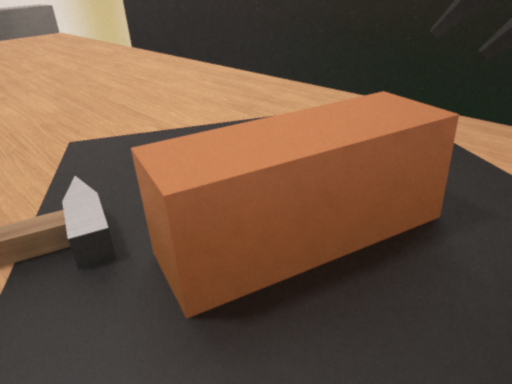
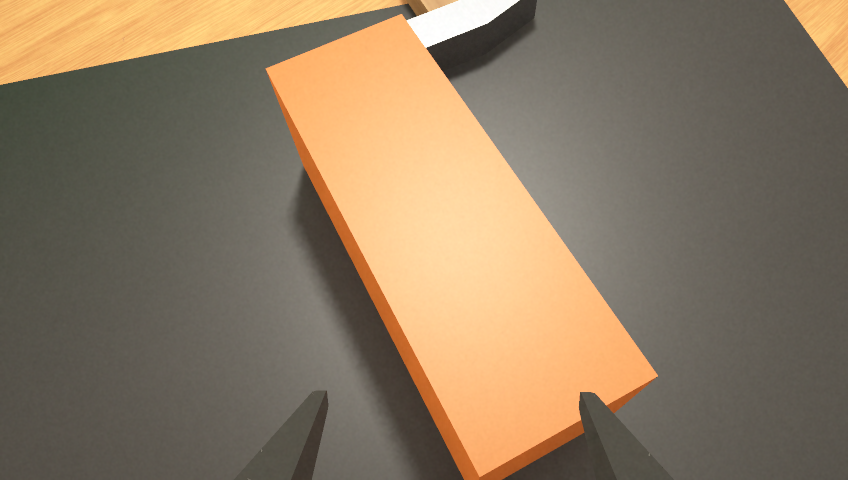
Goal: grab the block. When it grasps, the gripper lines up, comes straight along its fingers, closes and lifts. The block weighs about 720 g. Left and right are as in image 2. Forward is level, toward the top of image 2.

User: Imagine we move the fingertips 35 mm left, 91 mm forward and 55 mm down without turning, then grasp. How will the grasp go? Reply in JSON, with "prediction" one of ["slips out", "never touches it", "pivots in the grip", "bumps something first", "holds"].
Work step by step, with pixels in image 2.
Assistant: Open fingertips: (282, 196) and (435, 195)
Their height above the table: 58 mm
Way in: a finger hits the block at (434, 220).
Answer: {"prediction": "bumps something first"}
